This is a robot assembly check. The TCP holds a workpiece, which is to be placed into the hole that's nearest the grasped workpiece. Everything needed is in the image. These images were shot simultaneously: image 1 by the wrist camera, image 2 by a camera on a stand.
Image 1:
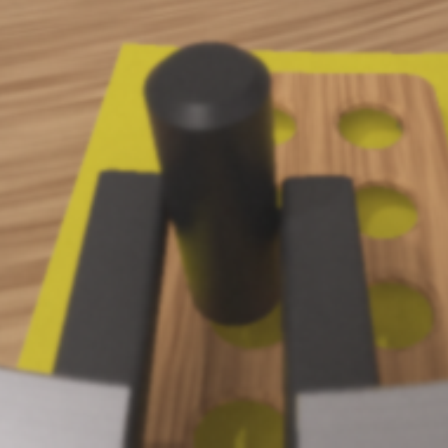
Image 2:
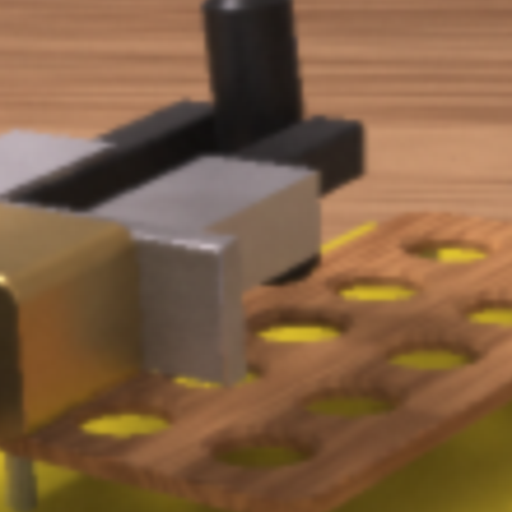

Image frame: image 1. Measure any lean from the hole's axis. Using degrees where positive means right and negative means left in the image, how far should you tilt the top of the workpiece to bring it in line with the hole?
4°
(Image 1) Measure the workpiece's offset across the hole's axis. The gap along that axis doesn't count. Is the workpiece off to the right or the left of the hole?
It's off to the left.
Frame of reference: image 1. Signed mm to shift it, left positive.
-3 mm
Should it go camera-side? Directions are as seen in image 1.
No.
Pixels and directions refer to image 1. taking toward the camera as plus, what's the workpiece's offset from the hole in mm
+2 mm
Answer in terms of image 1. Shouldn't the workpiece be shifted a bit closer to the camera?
No
